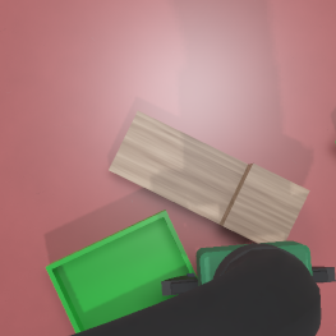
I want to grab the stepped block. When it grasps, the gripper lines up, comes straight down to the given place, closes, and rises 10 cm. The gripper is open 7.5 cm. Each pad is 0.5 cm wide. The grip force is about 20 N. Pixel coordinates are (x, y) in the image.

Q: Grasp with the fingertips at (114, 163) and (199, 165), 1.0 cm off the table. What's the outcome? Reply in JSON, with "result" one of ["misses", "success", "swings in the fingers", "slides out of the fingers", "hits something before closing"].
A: {"result": "hits something before closing"}
